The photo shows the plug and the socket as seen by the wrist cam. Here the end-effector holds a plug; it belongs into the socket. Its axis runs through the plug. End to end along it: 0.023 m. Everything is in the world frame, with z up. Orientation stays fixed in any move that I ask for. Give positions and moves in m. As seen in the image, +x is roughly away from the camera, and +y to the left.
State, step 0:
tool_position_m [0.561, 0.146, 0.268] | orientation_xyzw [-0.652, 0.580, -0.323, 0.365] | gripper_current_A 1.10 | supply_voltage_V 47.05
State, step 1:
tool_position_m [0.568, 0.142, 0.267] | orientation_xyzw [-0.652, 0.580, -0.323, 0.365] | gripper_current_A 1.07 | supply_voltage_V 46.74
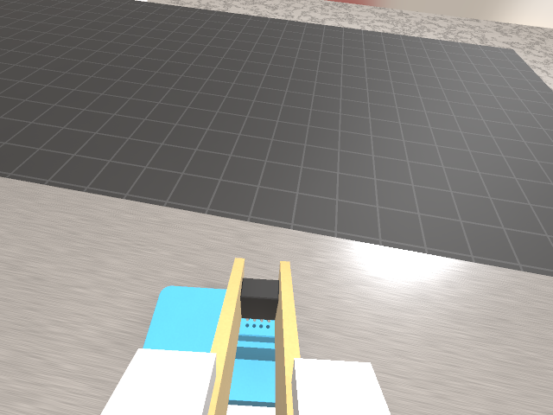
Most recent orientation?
[-0.652, 0.580, -0.323, 0.365]

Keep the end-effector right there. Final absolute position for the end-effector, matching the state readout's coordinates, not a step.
[0.568, 0.142, 0.267]

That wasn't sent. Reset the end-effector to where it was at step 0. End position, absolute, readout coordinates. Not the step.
[0.561, 0.146, 0.268]
